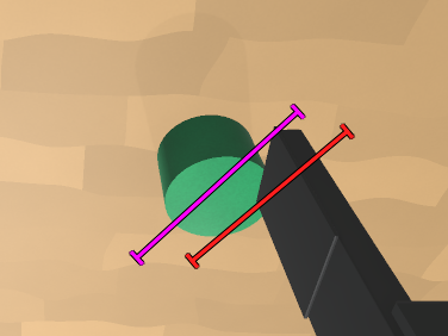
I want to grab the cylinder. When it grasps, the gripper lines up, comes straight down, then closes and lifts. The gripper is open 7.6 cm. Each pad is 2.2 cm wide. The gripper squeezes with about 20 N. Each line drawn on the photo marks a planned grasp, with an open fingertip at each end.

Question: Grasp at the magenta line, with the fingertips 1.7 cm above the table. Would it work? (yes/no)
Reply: yes
